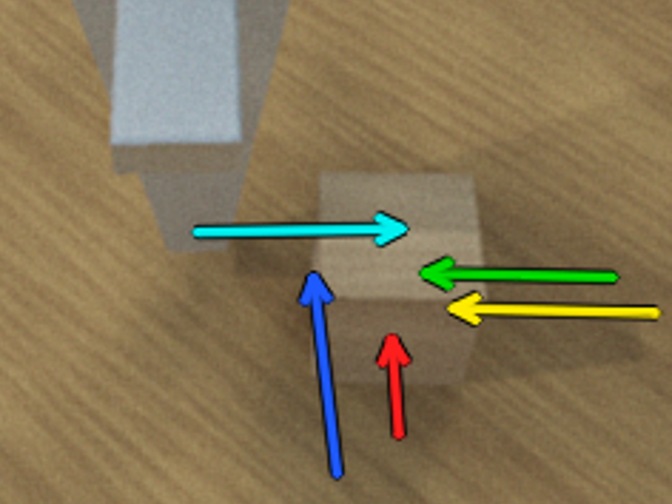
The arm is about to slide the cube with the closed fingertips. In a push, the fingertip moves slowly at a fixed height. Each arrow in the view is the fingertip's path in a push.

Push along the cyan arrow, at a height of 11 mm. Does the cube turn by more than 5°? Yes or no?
Yes
